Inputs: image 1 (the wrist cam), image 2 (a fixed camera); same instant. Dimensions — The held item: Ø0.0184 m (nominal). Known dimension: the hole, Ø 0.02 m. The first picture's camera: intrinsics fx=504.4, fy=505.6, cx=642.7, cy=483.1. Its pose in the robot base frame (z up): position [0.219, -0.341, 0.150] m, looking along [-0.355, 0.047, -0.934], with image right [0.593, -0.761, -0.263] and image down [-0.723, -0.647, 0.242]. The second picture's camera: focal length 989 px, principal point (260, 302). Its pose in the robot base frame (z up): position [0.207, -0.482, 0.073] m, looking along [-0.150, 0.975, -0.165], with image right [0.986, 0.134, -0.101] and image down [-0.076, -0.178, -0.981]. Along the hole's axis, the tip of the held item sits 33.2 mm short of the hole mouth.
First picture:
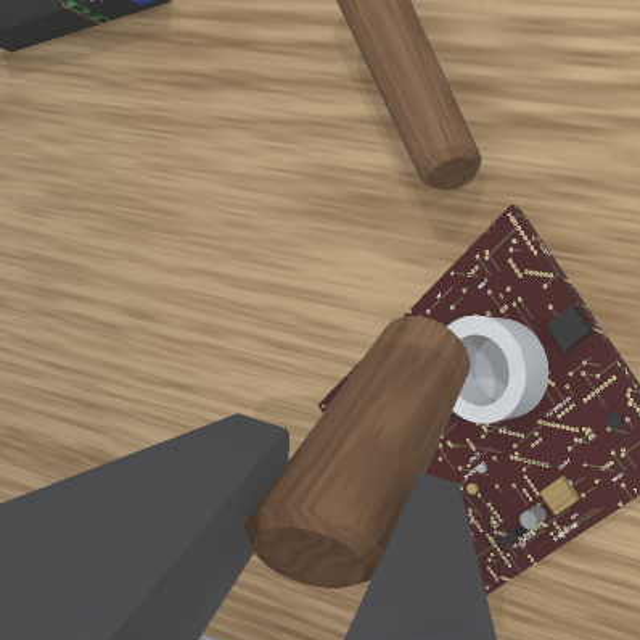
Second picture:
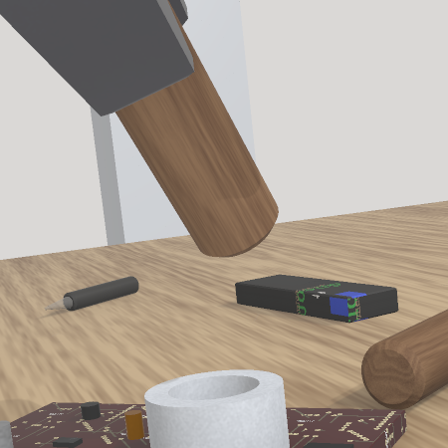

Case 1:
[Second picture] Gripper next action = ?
Swing the held item's rear end 21 degrees right and 28 degrees to the far side, pivoting on its tip. Move the held item 9.3 mm left and 6.3 mm to the far side. Then slide it straight in.
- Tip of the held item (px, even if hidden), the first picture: (428, 350)
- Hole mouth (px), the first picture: (478, 370)
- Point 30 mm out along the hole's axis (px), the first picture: (404, 375)
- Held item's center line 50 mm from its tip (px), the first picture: (328, 530)
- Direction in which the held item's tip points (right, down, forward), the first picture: [0.00, -0.71, 0.70]
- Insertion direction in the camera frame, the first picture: [0.26, -0.24, 0.93]
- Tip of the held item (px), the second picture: (241, 233)
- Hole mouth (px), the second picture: (213, 387)
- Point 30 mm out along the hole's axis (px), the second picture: (198, 250)
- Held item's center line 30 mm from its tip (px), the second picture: (173, 114)
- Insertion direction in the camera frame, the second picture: [0.10, 0.98, 0.17]
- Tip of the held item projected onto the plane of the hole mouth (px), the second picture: (258, 389)
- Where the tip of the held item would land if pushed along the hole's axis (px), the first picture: (507, 351)
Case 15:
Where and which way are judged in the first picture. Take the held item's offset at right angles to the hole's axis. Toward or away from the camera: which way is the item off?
Toward the camera
